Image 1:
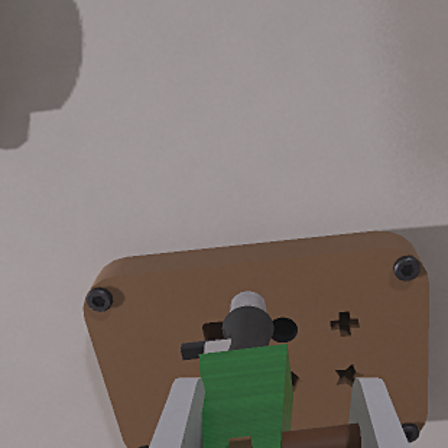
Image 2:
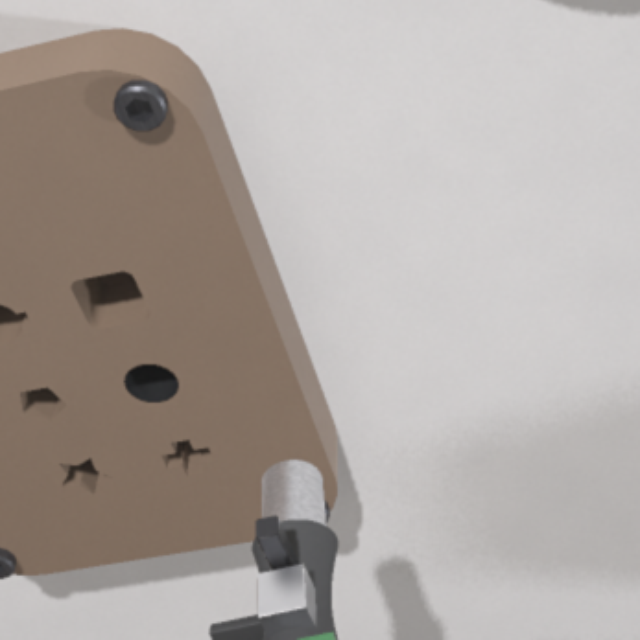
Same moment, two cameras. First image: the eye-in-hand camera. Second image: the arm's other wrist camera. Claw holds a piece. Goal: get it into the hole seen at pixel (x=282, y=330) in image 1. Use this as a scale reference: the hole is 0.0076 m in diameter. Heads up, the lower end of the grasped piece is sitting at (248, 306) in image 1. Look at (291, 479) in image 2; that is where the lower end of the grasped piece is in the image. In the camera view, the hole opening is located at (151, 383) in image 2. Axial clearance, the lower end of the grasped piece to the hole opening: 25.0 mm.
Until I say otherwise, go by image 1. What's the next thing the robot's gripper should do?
Swing the piece's rear end 4° to the far side, pivoting on its leading end. Shift the piece 7.6 mm right and 21.4 mm to the far side. Then push it straight in.
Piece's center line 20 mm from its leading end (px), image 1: (247, 361)
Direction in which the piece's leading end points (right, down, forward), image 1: [-0.03, -0.42, 0.91]
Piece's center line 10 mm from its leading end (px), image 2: (295, 554)
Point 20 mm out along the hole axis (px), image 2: (128, 500)
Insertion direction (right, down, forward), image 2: [0.01, -0.57, 0.82]
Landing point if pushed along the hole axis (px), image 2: (298, 330)
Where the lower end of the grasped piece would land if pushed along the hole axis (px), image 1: (252, 251)
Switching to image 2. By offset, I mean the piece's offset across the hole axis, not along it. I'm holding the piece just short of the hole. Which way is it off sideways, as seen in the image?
Right.
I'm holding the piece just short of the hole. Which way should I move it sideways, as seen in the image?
Left.
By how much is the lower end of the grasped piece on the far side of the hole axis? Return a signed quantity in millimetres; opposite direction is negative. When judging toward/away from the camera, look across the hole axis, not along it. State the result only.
-12.9
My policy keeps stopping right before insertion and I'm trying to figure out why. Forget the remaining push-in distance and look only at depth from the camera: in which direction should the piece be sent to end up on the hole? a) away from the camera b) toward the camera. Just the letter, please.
a
